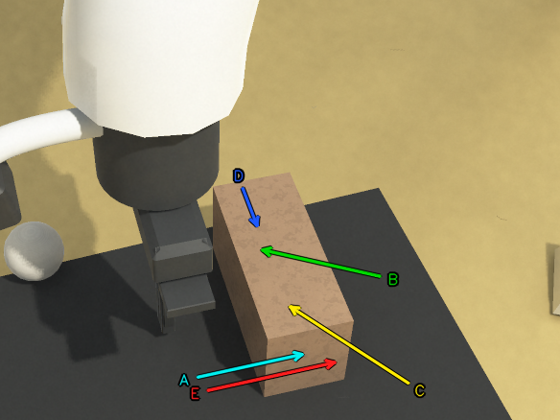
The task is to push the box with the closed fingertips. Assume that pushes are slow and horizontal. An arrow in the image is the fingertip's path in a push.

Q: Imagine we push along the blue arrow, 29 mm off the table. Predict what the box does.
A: It slides along with almost no turn.
